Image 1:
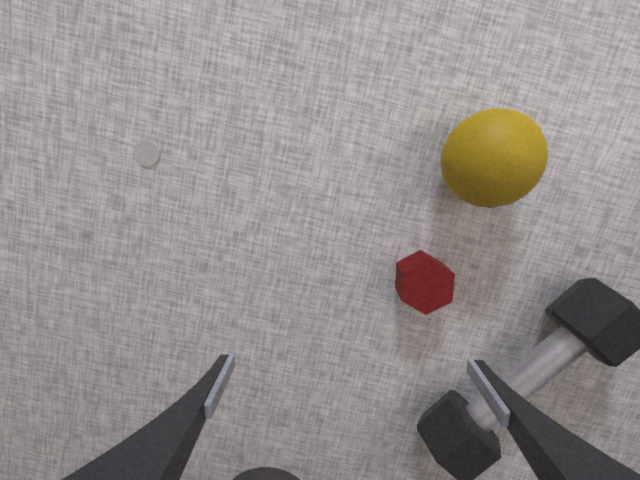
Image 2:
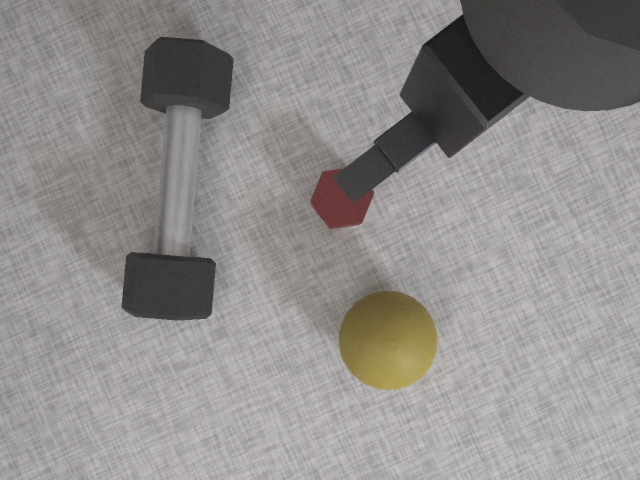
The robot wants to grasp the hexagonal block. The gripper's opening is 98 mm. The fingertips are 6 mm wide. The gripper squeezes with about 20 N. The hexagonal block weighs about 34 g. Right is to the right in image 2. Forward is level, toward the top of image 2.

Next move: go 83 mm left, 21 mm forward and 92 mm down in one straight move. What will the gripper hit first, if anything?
Nothing
